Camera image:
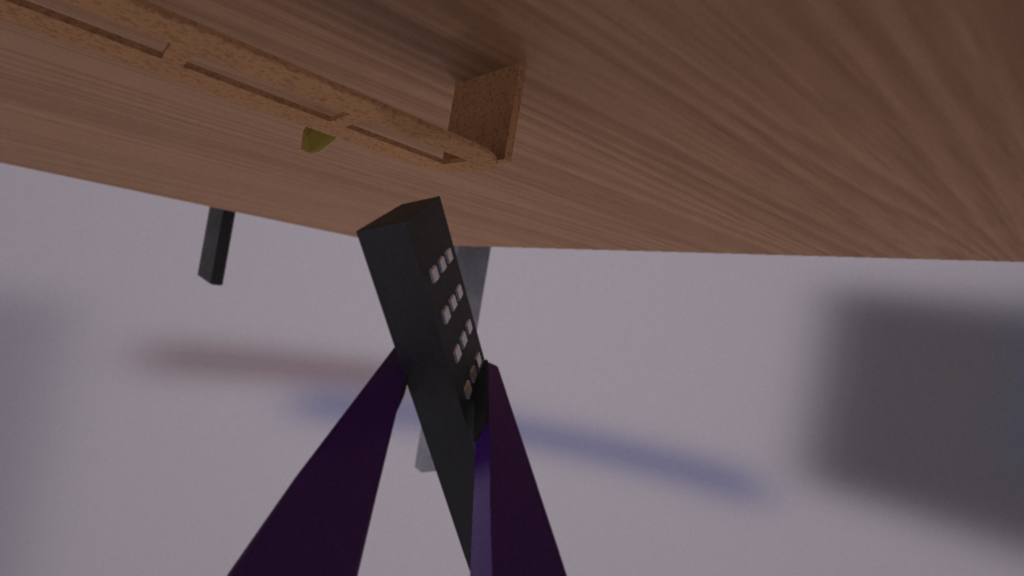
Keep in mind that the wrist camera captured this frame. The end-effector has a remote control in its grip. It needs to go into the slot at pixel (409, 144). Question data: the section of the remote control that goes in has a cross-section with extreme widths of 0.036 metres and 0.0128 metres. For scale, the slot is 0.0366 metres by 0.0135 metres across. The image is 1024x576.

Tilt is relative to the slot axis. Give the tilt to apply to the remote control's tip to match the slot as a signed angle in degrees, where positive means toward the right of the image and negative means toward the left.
+26°
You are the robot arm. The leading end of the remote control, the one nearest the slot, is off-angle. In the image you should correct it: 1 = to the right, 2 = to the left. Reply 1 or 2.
1
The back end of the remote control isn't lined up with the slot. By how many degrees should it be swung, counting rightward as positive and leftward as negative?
-26°
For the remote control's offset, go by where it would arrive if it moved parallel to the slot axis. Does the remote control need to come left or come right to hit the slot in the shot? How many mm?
Left, 1.3 mm
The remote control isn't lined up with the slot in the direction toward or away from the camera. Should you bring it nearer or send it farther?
Farther
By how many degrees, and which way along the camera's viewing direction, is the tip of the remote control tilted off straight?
15° toward the camera
